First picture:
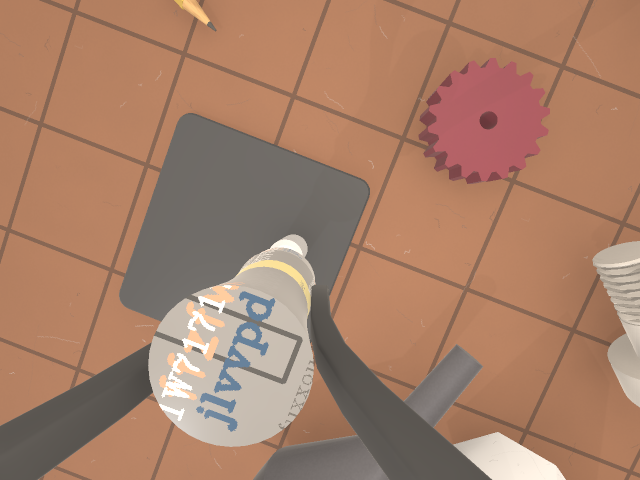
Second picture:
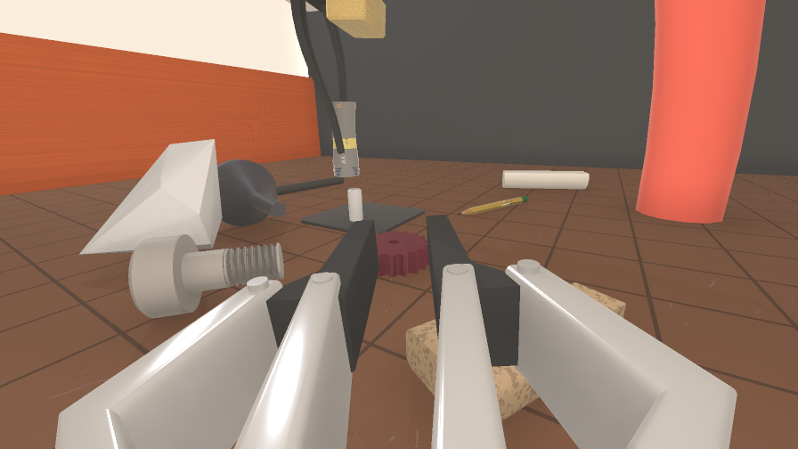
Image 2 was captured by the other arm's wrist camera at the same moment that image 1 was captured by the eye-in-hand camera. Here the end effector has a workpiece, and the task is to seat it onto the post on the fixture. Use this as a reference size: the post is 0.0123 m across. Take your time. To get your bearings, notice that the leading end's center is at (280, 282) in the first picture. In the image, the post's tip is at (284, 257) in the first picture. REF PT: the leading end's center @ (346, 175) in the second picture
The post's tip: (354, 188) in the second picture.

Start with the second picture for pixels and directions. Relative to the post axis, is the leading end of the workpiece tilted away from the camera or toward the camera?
Away
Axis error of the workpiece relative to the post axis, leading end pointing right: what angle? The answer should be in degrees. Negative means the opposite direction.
-0.3
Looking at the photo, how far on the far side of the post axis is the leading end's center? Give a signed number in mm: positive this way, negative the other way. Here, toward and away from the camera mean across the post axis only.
2
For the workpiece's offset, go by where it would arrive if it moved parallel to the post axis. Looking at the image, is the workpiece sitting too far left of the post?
Yes
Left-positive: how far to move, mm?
-6 mm
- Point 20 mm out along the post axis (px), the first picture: (275, 267)
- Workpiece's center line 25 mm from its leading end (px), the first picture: (268, 302)
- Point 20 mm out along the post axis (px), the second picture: (352, 165)
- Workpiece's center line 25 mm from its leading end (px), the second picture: (344, 145)
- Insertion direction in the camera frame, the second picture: [0.02, 0.95, 0.30]
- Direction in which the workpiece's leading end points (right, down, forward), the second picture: [0.01, 0.94, 0.33]
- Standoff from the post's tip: 12 mm
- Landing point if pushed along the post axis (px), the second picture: (347, 188)
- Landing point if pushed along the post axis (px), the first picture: (284, 275)
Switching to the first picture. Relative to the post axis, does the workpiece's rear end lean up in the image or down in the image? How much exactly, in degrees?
1.0° up
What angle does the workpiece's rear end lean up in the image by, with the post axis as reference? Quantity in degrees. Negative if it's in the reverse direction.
1.0
